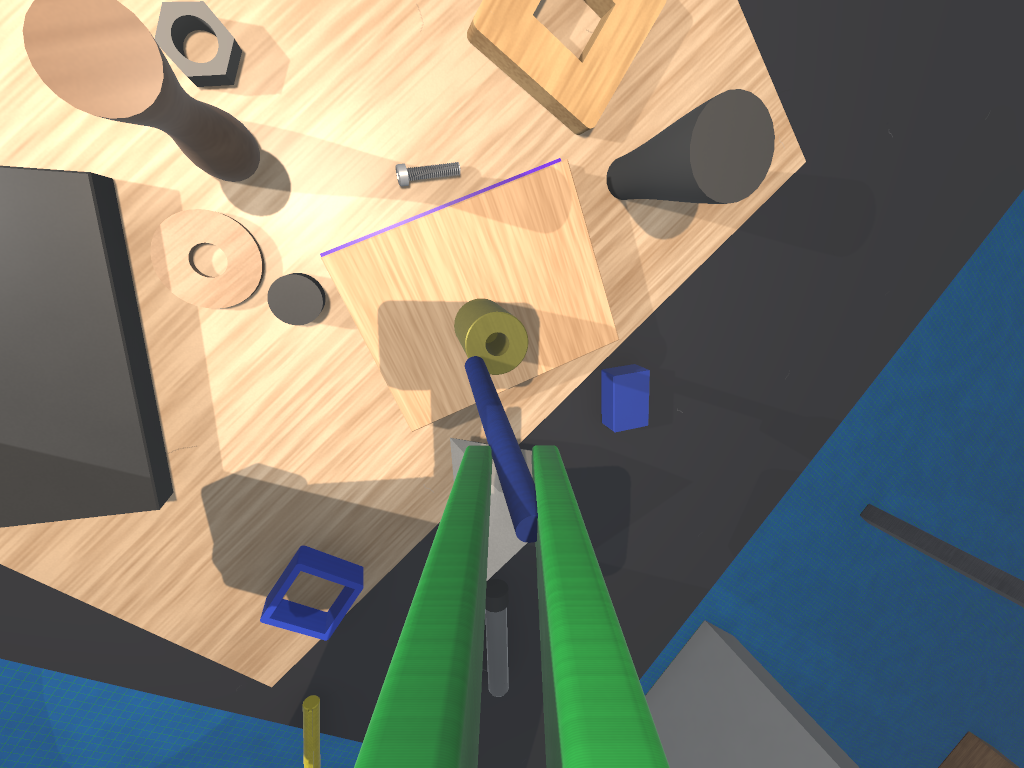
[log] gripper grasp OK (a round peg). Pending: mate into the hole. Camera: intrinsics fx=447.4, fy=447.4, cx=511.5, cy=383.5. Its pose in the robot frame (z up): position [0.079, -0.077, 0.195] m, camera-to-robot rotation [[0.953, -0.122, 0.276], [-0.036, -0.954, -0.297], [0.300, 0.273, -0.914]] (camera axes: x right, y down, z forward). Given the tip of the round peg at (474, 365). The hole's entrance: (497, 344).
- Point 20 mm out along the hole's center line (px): (510, 359)
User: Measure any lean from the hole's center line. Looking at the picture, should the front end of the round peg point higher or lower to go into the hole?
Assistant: lower
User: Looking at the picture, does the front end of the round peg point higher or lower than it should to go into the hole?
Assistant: higher
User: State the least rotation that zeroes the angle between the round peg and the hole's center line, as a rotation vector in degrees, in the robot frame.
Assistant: [-8, 1, -1]
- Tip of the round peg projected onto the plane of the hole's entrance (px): (474, 365)
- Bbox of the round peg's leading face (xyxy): [464, 356, 485, 374]
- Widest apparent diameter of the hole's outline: 24 px
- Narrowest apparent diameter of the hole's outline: 23 px
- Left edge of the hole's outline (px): (485, 344)
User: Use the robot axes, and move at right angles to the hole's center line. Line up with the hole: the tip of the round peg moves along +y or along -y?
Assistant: +y
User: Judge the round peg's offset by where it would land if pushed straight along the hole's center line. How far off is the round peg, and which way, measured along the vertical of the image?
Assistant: 6.9 mm toward the bottom
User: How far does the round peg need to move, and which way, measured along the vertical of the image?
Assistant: 6.9 mm toward the top
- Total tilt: 8°
